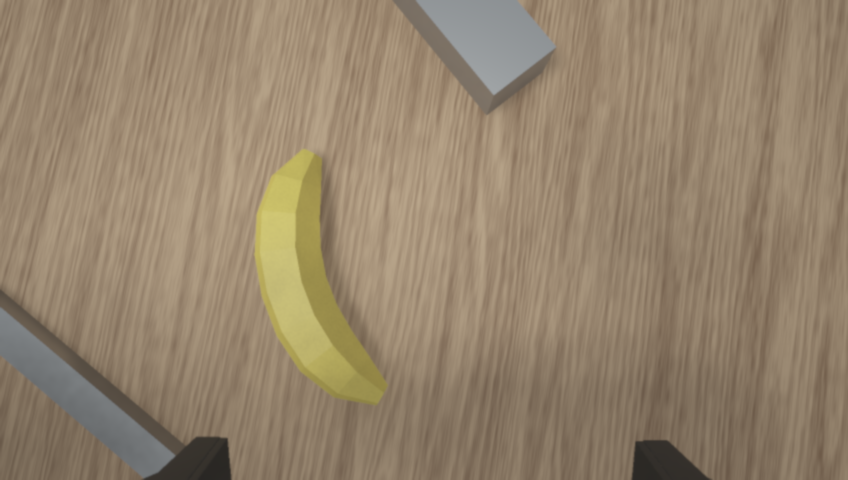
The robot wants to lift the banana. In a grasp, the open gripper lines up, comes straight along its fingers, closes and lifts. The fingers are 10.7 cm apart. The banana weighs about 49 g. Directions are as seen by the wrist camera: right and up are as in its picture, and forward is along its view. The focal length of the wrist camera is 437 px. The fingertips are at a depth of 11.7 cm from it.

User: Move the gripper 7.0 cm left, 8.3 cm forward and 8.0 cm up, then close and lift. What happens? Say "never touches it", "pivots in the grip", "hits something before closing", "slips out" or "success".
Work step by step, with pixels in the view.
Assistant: Open fingertips: (159, 203) and (392, 203)
Their height above the table: 0.8 cm
Way in: clear.
The fingers overlap it by 2.1 cm from their tips.
Width at the pads: 2.9 cm
Once gripped, the pads press on it about 5° from head-on.
Weight: about 49 g
Center of mass: (305, 283)
The pads can hold that.
Answer: success
